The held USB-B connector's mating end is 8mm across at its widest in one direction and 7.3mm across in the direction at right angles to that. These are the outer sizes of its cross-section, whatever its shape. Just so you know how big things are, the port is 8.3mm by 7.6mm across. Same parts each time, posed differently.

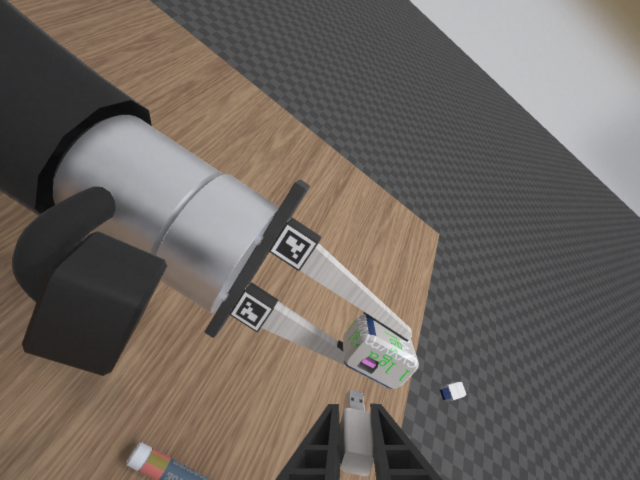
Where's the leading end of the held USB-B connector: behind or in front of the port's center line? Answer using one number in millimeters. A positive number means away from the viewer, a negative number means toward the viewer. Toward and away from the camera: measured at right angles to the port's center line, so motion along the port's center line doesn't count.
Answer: 6.9
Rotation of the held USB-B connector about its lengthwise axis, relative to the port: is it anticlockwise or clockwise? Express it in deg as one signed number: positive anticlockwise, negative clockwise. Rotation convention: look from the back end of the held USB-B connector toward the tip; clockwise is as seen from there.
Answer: 20.2
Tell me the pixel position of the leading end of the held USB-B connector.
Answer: (354, 397)

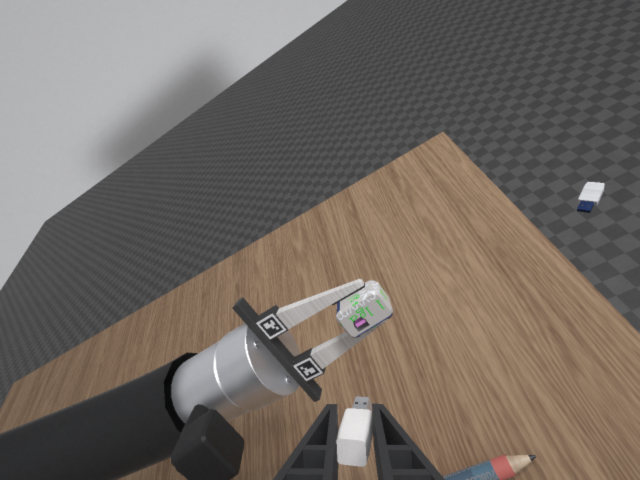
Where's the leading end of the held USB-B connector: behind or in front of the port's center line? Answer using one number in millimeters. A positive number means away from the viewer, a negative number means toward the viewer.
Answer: 2.9
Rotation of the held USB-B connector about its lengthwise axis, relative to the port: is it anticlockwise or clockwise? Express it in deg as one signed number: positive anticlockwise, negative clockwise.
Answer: -31.3
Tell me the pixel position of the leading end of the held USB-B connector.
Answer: (363, 404)

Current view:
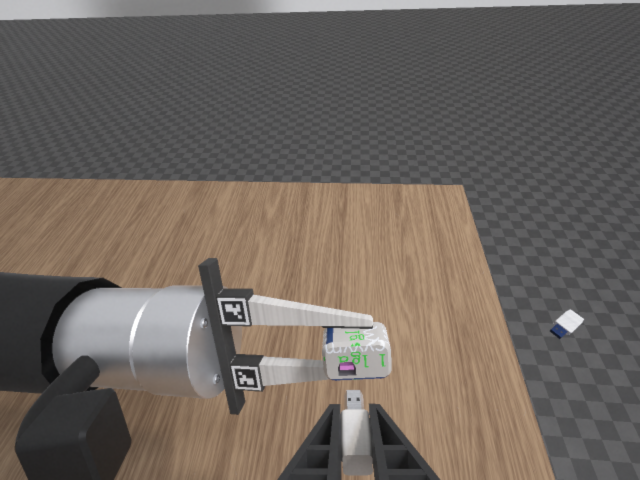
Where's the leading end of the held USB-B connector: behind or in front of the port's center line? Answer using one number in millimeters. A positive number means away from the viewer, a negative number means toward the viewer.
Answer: 3.1
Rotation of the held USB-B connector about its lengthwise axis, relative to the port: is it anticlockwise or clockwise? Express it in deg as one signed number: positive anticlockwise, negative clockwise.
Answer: -1.6
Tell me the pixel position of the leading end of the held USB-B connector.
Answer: (353, 396)

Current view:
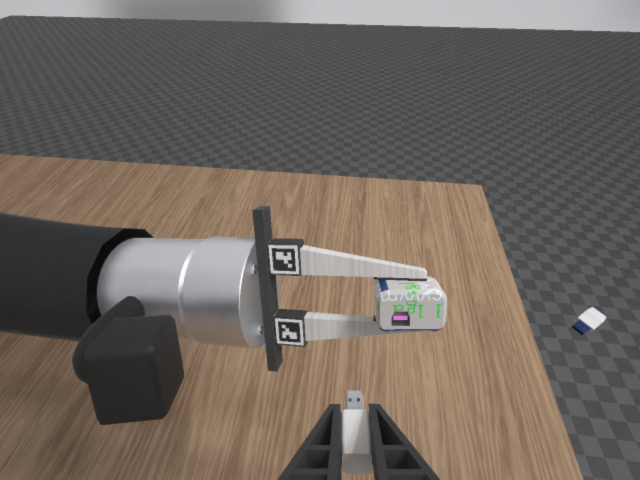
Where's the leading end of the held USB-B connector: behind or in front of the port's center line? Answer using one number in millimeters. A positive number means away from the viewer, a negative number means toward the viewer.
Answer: 23.1
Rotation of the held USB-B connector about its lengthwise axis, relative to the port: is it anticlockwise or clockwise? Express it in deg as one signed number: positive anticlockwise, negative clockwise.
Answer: 1.2
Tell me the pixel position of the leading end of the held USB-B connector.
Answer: (354, 397)

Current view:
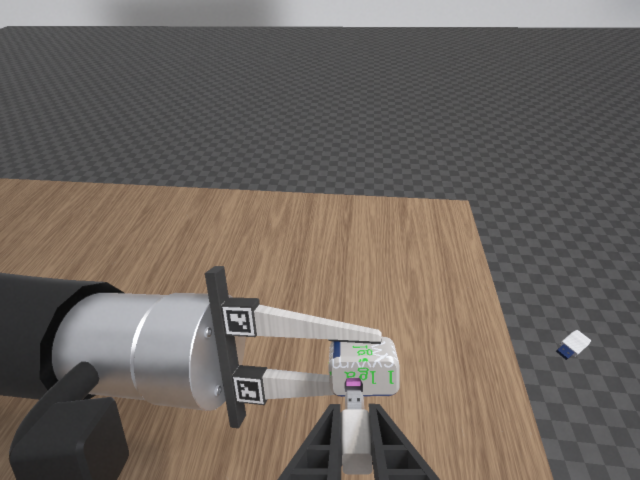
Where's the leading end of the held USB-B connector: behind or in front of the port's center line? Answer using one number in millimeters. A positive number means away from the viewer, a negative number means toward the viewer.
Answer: 0.0
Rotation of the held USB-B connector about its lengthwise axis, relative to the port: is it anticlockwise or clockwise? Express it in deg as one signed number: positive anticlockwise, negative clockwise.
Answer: 0.0
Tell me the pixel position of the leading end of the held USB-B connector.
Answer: (354, 397)

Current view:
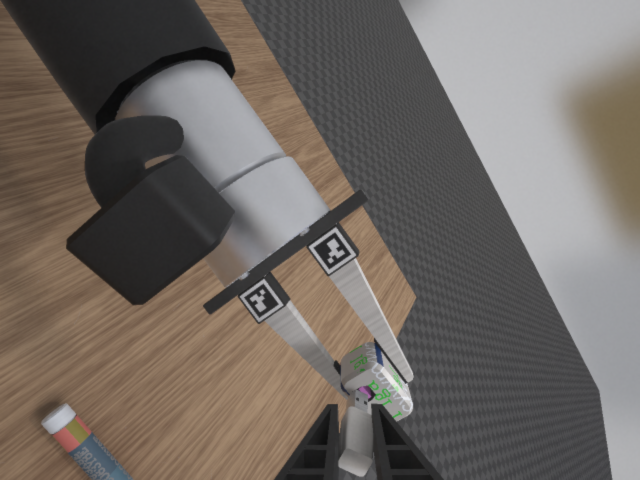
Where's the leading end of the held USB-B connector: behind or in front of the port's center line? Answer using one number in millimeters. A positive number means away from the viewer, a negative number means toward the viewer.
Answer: 1.4
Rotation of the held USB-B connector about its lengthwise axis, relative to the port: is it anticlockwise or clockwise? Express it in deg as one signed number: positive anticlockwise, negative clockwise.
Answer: 30.6
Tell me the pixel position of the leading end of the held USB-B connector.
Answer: (358, 398)

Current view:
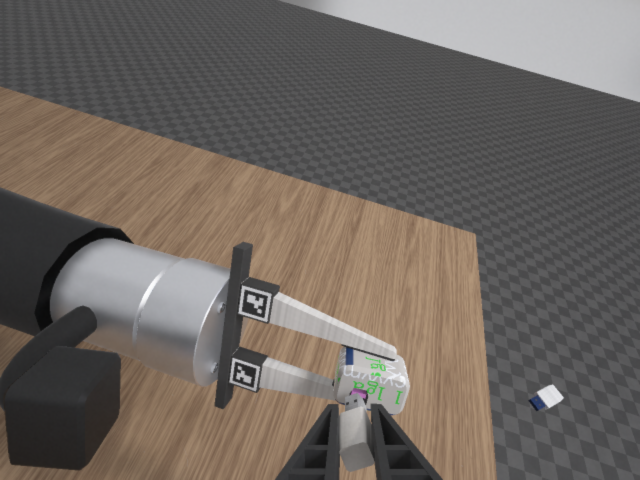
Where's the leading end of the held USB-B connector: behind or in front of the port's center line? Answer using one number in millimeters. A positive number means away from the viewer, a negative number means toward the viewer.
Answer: 0.1
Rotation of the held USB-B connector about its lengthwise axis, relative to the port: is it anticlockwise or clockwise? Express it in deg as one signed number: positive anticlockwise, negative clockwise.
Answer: 33.3
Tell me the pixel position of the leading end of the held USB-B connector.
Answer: (354, 402)

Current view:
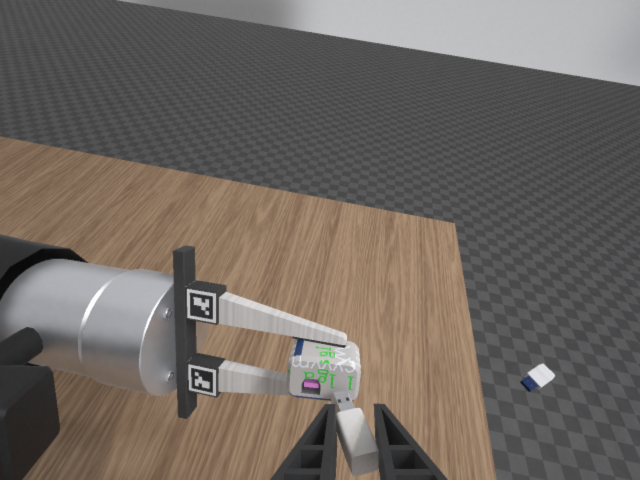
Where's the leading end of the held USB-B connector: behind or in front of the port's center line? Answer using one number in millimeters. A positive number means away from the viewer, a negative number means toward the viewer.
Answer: 2.8
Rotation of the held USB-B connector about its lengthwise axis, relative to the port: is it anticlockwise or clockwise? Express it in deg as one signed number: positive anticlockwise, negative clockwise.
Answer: 8.1
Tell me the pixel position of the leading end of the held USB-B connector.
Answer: (339, 397)
